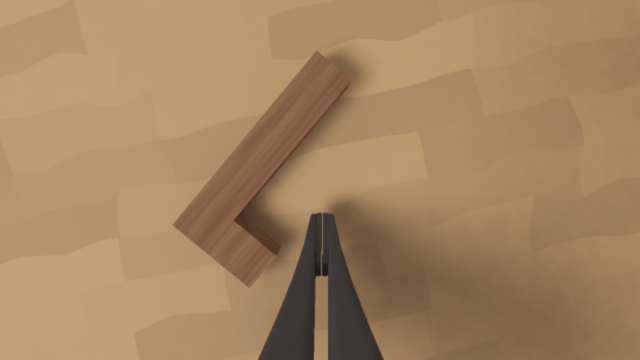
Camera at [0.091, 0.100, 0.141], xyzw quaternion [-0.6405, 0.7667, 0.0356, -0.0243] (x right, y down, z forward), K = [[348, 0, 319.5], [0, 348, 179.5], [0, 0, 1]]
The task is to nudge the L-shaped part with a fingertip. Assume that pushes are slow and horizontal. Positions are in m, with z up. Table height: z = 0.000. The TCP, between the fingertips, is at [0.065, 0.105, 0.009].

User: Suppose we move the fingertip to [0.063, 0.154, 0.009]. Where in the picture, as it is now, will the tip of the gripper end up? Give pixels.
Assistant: [198, 247]

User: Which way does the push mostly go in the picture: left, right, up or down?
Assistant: left

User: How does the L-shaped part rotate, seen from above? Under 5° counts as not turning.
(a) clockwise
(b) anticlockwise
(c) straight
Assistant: a
